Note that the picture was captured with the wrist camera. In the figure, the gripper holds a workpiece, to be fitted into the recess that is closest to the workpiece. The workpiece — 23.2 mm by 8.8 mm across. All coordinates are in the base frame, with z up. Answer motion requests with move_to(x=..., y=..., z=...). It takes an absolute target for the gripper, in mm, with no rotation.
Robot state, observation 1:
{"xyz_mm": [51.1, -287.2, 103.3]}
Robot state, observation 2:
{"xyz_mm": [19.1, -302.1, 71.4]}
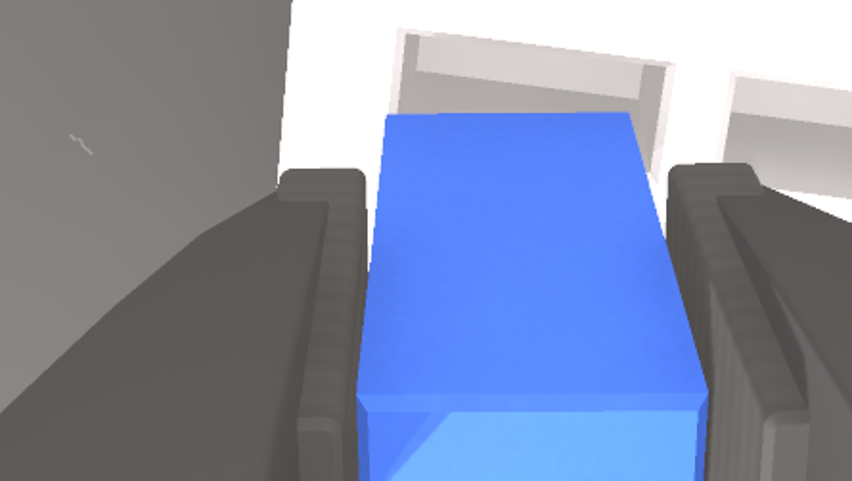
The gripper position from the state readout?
[19.1, -302.1, 71.4]
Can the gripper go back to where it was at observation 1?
move_to(x=51.1, y=-287.2, z=103.3)
